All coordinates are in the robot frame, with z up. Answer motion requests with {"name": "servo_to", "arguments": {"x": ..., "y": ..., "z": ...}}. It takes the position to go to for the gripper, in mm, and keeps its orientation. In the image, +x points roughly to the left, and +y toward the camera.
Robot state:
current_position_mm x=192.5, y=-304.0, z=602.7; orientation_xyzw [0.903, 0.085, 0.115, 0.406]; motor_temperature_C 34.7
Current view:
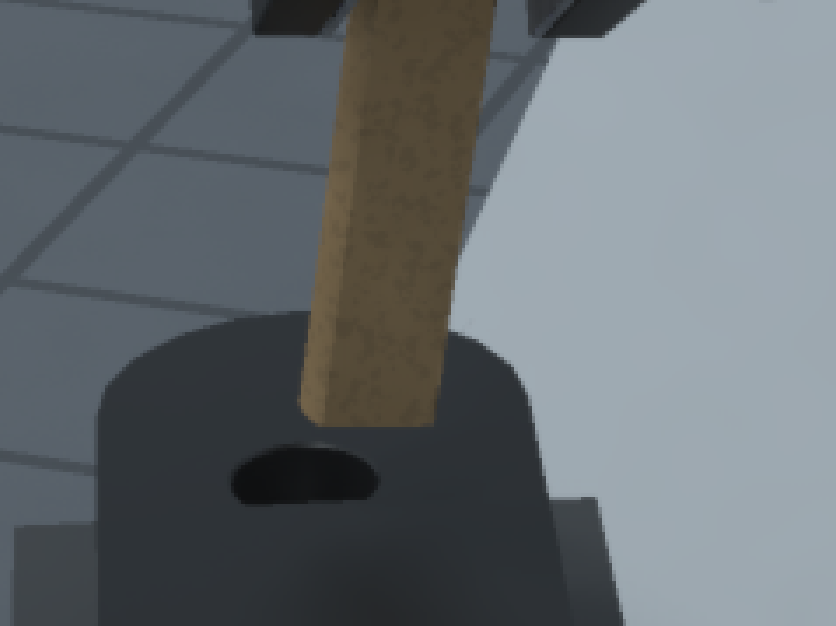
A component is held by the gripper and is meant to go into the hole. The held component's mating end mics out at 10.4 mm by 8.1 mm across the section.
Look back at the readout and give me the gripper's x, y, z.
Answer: x=192.5, y=-304.0, z=602.7
